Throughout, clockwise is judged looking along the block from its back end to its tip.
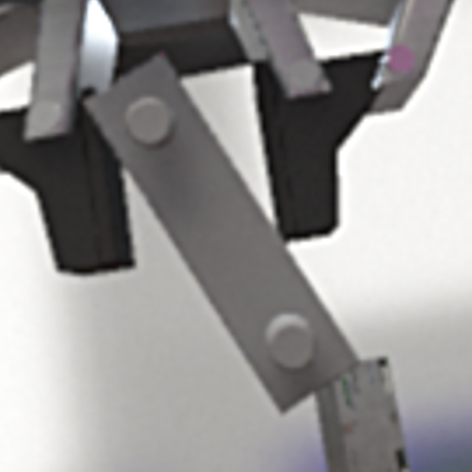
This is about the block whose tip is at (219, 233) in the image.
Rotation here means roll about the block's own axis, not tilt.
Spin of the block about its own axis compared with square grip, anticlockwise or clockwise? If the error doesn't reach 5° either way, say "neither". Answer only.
Clockwise
